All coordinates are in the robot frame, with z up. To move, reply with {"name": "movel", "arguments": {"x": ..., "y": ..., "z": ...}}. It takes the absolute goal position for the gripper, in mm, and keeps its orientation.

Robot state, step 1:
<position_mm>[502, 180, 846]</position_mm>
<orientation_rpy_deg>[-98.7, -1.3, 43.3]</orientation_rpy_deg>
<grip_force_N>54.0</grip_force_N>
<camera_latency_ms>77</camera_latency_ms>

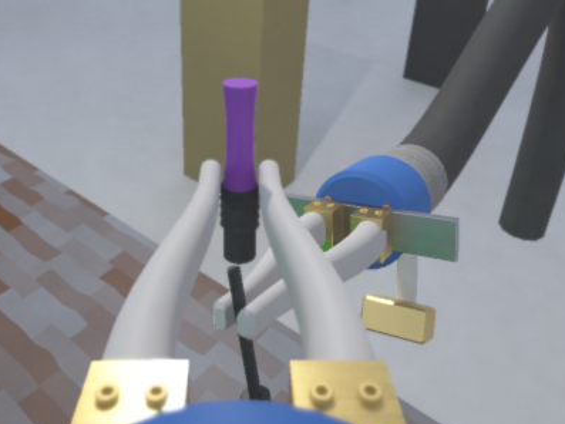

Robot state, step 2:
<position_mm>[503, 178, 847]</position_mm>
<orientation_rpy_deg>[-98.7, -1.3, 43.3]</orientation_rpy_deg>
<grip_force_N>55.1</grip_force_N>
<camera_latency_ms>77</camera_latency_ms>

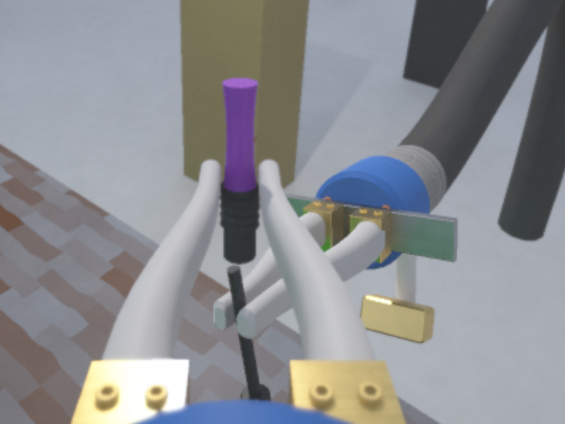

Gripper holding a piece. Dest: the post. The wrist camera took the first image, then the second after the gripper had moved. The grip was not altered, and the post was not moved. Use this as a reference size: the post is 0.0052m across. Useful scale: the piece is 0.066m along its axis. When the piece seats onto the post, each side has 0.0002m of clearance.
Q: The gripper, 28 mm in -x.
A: {"name": "movel", "arguments": {"x": 475, "y": 178, "z": 847}}
